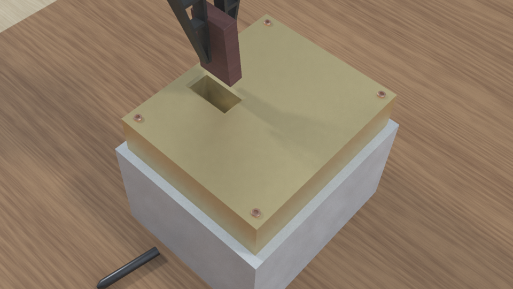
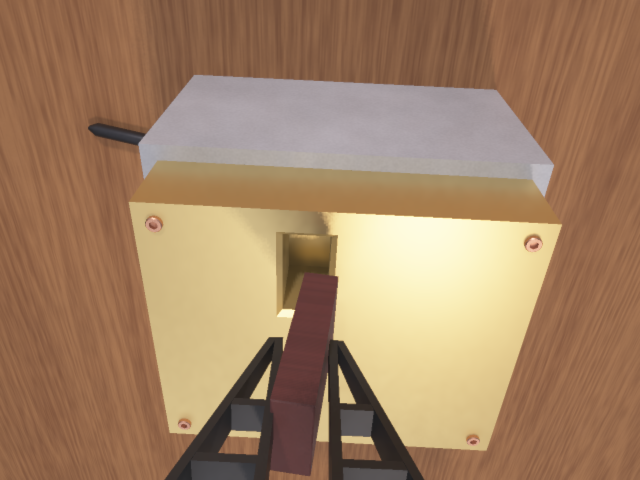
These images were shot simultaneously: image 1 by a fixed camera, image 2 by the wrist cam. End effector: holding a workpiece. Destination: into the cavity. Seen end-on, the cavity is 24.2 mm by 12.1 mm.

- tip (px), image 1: (221, 72)
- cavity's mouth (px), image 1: (215, 91)
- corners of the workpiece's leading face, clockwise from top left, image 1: (200, 66), (212, 56), (242, 77), (230, 87)
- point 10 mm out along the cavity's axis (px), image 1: (214, 77)
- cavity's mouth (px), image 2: (305, 278)
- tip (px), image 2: (319, 307)
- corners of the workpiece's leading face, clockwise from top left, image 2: (305, 271), (338, 275), (333, 340), (302, 335)
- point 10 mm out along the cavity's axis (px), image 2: (303, 303)
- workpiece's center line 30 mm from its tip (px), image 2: (298, 405)
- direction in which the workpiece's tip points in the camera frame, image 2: [0.14, -0.53, 0.84]
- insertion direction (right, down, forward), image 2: [0.04, -0.54, 0.84]
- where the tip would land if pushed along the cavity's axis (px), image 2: (321, 279)
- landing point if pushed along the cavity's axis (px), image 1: (221, 87)
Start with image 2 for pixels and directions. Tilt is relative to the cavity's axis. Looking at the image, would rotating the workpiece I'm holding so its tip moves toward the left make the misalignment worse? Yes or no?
No
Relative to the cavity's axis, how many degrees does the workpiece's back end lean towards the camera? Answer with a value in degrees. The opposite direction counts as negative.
0
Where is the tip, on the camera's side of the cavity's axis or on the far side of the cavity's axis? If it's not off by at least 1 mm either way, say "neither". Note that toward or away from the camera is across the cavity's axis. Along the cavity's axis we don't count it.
neither
